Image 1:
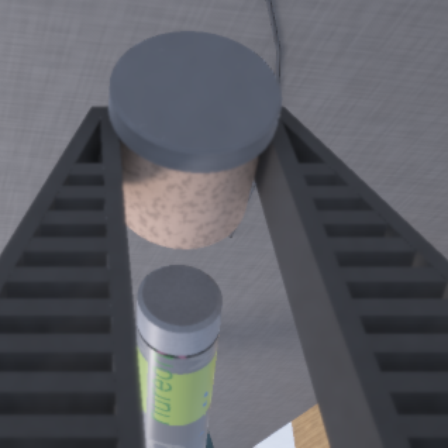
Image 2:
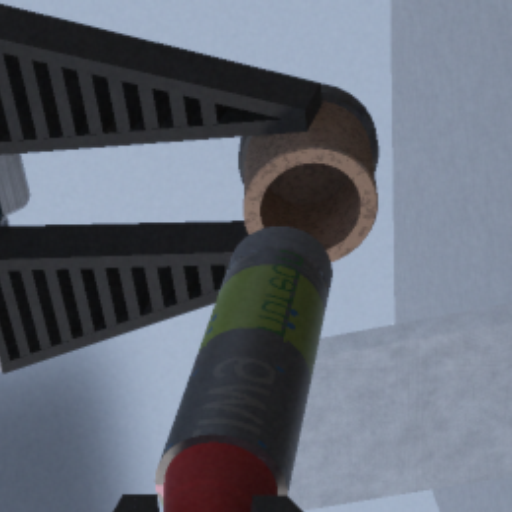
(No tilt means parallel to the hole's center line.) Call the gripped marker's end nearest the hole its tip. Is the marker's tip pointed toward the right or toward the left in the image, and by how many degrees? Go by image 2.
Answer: Toward the right, 7°
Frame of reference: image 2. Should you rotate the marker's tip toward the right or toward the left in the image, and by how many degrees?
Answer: Toward the left, 7°
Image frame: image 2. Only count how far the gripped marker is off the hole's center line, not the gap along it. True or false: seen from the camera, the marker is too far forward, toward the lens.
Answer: True
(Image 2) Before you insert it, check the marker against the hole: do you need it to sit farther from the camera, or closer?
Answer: Farther
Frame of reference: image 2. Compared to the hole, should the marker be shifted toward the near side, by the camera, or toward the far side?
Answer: Toward the far side, 1.8 mm.
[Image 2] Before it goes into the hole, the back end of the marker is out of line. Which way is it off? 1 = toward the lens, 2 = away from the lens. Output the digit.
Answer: 1
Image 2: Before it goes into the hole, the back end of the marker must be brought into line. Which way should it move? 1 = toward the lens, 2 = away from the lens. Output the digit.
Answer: 2
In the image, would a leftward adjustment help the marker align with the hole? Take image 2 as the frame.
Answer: No
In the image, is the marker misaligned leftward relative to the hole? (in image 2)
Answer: Yes
